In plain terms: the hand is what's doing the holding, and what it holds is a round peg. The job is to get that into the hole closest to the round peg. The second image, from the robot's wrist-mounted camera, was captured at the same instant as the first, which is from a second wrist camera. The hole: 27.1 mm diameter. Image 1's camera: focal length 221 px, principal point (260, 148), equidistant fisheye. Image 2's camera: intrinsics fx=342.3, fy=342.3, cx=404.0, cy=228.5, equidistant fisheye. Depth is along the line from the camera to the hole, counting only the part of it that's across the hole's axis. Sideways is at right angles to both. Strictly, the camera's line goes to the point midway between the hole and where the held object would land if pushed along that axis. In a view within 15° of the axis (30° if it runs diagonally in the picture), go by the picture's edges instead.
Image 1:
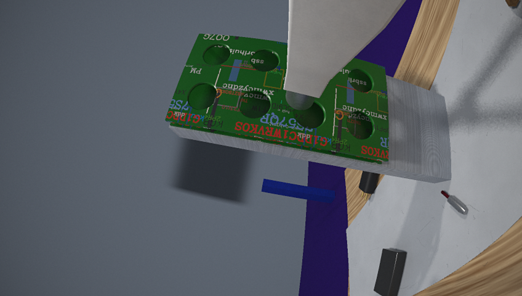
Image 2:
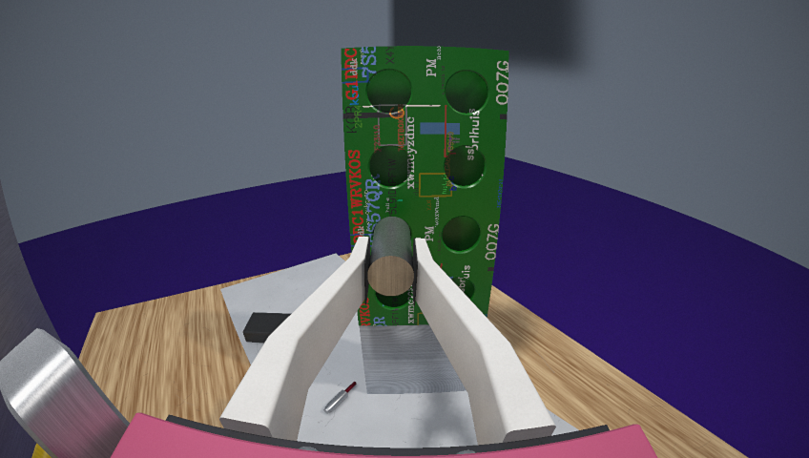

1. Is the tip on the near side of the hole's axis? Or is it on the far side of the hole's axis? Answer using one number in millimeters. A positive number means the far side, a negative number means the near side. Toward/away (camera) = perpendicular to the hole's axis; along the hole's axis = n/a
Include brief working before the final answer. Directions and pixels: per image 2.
Image 2: tip at (392, 233), hole at (391, 236)
Image 1: tip at (299, 97), hole at (309, 113)
Let g be the gap along the axis, d the offset away from image 2's camera, and s the offset to the right in image 2
s ≈ 0.0 mm
In image 2 it looks -1.8 mm out along the axis: 0.41 g + 0.91 d = -1.8
In image 1 it looks -12.3 mm across the axis (right is positive): 0.96 d - 0.26 s = -12.3
Solving: g = 24.0 mm, d = -12.8 mm
=> -12.8

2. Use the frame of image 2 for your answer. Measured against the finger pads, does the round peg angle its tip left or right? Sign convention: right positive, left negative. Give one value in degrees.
0

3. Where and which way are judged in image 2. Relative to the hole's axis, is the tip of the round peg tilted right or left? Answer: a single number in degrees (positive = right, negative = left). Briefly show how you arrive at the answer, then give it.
Tip at (392, 233)
50 mm back along its center line: (390, 274)
If it were straight, that would be at (390, 276)
The difference has a component of 0.1 px left
At about 2.11 px/mm, that's 0.1 / 2.11 = 0.0 mm
Its tail end leans asin(0.0 / 50) = 0° that way
=> 0
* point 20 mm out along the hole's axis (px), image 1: (315, 103)
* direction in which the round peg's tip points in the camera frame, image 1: [0.01, 0.26, 0.97]
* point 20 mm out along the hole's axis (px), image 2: (391, 249)
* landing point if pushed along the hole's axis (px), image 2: (392, 219)
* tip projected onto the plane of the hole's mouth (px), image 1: (295, 110)
